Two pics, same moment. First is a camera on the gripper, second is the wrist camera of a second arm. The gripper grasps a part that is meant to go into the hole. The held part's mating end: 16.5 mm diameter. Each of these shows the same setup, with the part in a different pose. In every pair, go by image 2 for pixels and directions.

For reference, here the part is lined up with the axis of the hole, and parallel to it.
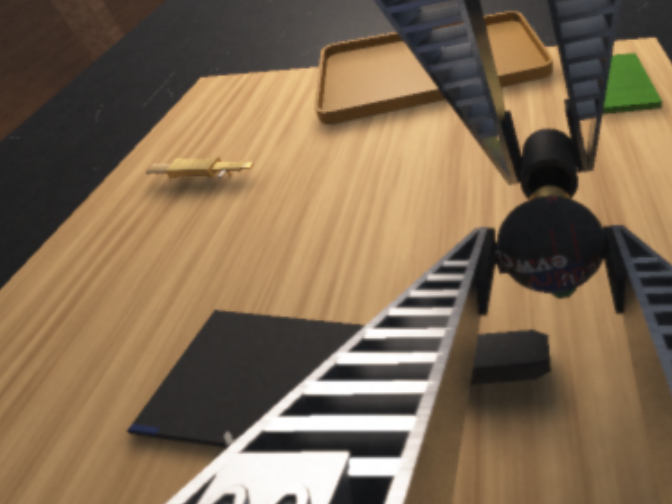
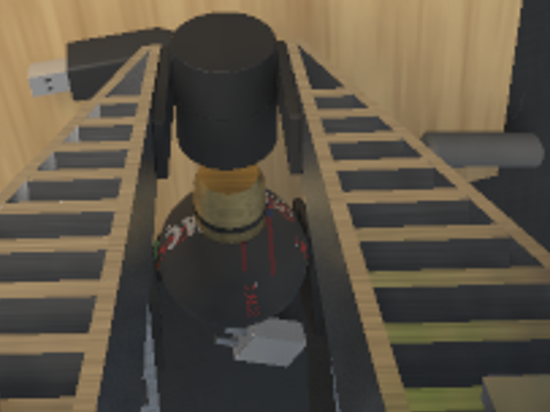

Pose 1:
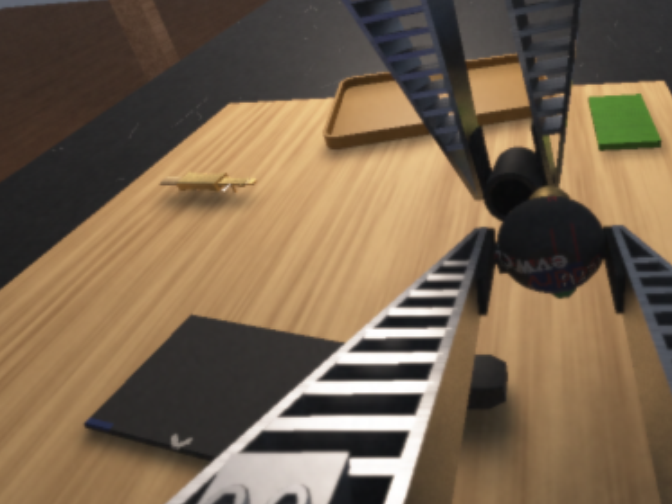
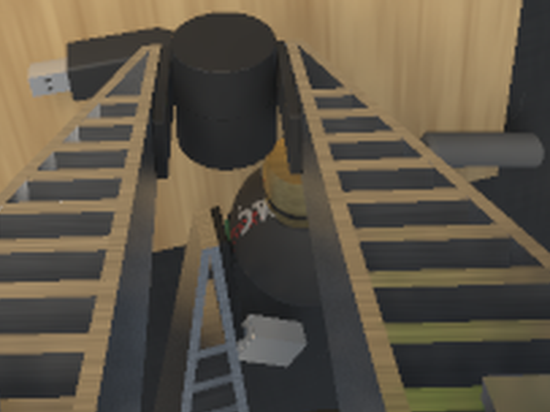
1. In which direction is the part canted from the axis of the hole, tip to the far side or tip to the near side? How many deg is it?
Near side, 8°
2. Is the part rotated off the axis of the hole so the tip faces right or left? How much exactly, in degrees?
Left, 3°
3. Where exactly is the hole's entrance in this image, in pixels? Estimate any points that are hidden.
(227, 134)

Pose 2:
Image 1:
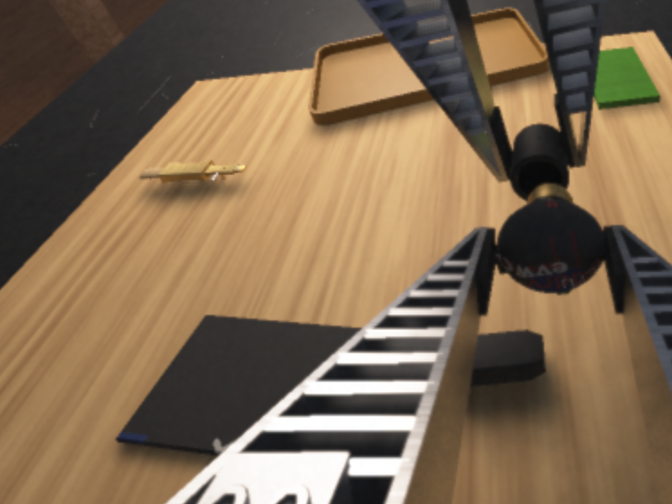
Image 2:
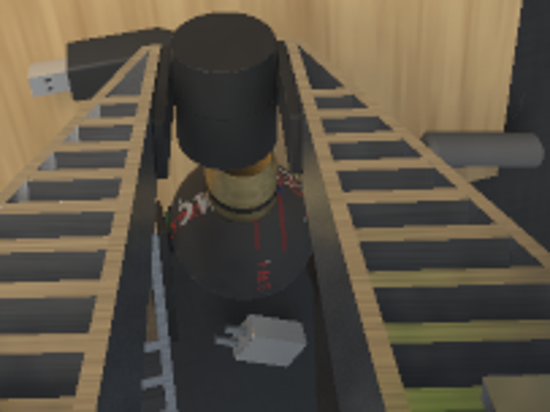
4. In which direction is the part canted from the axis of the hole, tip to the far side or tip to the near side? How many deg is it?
Near side, 7°
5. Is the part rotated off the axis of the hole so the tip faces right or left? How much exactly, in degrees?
Right, 2°
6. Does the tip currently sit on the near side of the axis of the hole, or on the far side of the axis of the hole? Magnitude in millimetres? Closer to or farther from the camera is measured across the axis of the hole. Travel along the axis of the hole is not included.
Far side, 2.6 mm
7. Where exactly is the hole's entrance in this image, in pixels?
(227, 134)

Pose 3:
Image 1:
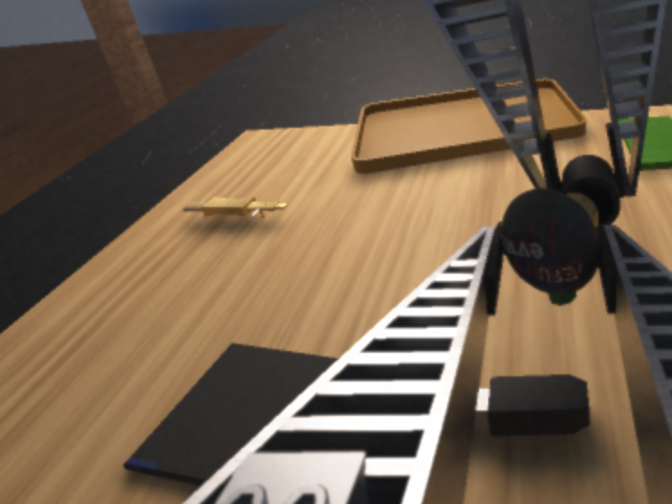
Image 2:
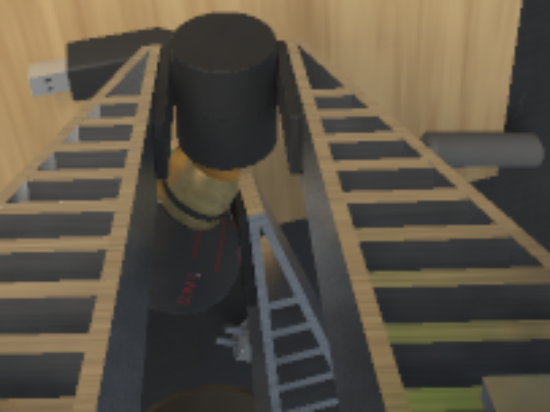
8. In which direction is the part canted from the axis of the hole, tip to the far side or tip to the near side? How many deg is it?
Far side, 3°
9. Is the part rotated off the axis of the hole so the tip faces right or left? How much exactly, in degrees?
Right, 29°
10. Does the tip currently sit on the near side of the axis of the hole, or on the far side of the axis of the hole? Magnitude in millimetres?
Near side, 1.0 mm
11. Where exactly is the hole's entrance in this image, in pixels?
(227, 134)
